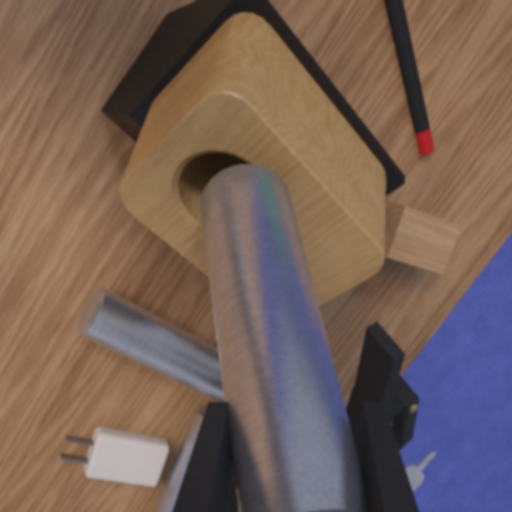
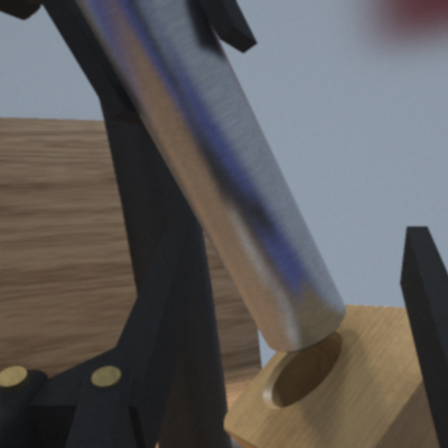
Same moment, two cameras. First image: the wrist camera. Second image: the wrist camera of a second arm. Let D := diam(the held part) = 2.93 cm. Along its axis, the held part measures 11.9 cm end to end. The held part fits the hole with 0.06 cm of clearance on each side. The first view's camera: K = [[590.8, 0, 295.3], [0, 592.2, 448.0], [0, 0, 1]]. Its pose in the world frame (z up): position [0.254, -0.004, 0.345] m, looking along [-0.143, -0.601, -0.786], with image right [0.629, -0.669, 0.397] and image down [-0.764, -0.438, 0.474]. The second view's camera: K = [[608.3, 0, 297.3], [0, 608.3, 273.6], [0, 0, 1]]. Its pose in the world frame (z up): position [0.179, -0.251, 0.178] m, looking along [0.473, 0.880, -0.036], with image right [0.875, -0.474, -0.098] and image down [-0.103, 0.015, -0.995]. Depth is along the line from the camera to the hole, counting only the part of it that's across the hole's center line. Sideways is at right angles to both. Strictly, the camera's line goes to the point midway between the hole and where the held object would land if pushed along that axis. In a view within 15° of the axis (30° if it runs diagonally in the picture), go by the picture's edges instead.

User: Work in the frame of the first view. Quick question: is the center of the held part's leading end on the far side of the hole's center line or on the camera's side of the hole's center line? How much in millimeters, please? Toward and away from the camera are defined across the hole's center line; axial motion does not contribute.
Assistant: camera's side, 8 mm
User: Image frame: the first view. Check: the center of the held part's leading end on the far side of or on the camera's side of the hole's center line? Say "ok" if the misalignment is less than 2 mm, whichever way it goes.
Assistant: camera's side
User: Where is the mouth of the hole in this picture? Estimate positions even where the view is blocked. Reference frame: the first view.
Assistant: [222, 198]
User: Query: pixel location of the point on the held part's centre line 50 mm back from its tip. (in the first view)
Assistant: [266, 316]
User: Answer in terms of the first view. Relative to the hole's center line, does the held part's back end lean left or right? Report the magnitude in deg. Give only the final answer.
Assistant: right, 14°
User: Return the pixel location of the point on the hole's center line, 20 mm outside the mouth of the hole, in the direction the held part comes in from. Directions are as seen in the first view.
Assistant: [212, 238]
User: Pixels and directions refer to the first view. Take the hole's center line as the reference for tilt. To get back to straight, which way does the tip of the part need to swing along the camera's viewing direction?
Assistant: Toward the camera
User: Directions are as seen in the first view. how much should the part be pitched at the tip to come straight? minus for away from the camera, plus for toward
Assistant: +4°
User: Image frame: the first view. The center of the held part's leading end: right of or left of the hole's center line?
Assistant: right
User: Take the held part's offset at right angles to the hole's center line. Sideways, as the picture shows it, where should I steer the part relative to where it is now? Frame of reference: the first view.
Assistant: Further left
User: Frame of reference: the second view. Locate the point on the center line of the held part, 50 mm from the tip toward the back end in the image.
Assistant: [241, 199]
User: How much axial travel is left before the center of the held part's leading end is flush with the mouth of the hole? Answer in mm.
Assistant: 9 mm
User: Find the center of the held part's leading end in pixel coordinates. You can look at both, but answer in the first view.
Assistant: [245, 203]
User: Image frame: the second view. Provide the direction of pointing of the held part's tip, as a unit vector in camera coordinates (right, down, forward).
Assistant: [0.41, 0.82, 0.40]
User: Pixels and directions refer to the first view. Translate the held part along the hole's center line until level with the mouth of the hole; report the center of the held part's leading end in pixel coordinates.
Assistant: [248, 186]
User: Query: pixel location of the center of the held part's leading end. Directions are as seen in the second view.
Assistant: [308, 328]
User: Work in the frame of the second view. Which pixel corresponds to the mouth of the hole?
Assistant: [301, 367]
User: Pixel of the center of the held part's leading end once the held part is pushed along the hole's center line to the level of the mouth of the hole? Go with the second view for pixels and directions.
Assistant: [324, 345]
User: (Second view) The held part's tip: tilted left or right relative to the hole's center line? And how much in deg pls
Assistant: left, 13°
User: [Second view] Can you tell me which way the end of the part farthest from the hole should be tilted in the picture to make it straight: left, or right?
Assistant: Left
